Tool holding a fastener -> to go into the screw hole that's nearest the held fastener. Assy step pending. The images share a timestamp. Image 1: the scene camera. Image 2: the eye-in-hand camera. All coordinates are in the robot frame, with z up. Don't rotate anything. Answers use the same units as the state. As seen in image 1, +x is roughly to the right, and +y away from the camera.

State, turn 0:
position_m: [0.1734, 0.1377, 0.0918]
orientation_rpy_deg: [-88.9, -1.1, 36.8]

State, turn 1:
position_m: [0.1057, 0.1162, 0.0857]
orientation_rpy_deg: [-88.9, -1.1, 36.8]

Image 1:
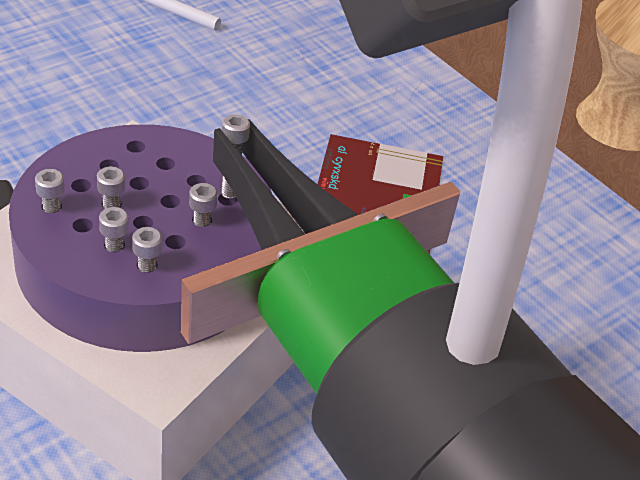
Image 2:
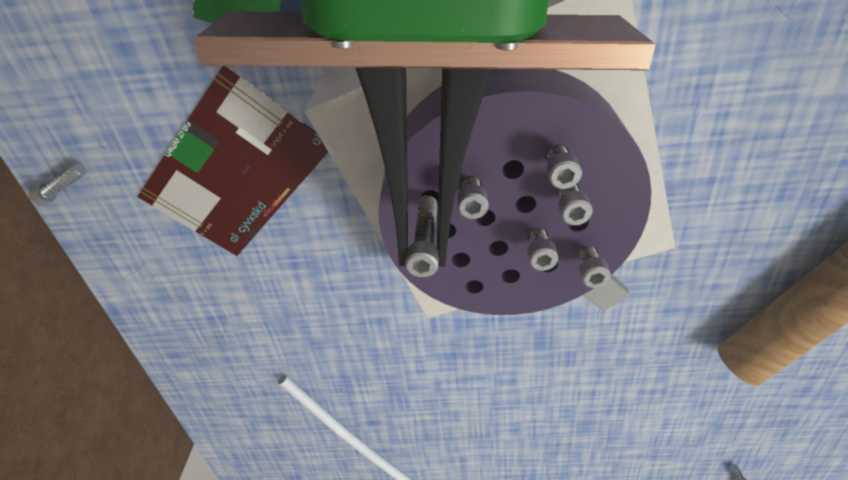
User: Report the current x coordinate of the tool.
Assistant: 0.1057
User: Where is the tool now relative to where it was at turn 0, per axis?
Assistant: [-0.0677, -0.0215, -0.0061]
